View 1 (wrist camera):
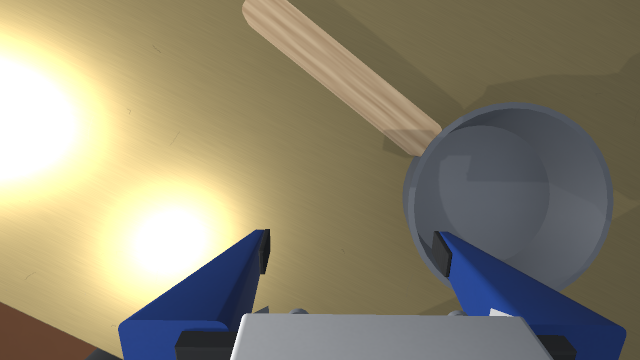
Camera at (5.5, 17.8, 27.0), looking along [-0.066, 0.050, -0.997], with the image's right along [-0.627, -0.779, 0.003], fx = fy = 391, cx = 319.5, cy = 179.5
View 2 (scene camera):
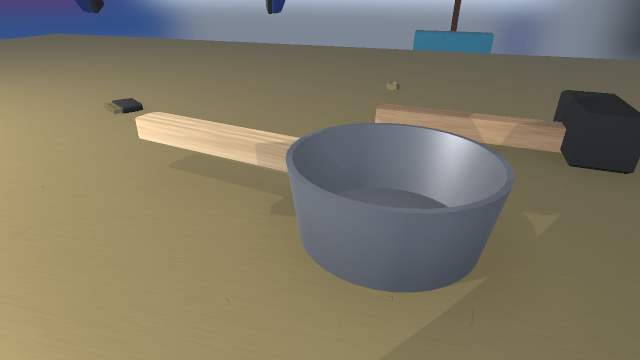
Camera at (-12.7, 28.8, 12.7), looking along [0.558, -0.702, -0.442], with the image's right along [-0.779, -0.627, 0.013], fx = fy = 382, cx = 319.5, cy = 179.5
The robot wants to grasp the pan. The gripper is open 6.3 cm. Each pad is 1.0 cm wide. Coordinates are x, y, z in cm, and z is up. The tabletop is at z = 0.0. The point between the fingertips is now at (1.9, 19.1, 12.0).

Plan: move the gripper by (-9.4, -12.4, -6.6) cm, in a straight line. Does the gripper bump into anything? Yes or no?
No

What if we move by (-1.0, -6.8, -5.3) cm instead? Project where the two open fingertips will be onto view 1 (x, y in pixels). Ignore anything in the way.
(397, 149) and (518, 151)

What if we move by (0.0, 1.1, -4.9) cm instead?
(266, 229) and (388, 231)

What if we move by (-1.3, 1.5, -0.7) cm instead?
(264, 283) and (418, 284)

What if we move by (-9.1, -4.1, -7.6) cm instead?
(437, 285) and (543, 286)

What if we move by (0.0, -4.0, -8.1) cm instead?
(339, 165) and (445, 167)

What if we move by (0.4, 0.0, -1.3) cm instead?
(269, 225) and (418, 227)

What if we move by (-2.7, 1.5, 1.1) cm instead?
(281, 327) and (453, 329)
